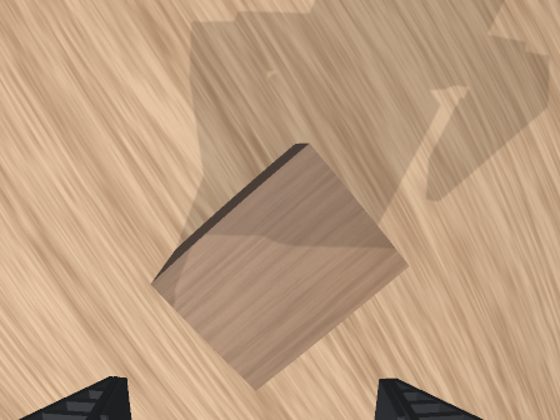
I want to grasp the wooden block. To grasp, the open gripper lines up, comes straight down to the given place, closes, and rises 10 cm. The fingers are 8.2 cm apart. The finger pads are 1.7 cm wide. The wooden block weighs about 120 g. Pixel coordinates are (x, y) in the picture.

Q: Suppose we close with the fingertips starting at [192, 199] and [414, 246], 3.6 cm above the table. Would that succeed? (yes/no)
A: yes
